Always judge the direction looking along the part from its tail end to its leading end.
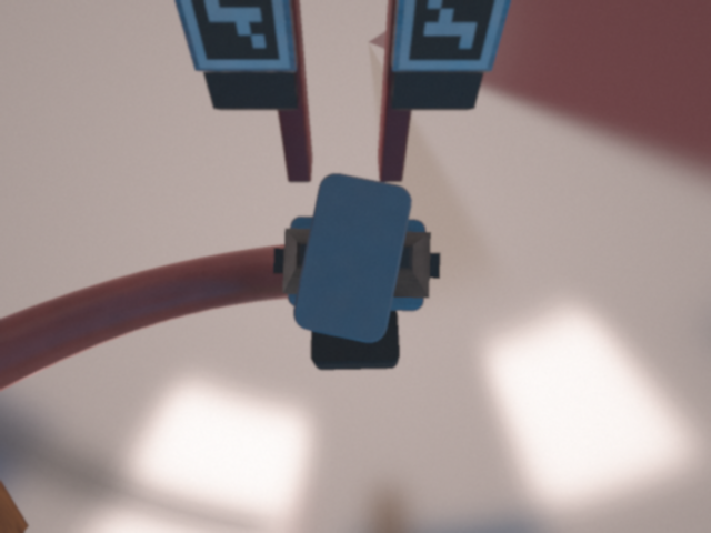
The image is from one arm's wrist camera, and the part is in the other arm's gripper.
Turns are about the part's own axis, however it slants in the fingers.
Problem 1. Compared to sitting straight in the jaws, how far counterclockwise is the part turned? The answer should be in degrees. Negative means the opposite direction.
10
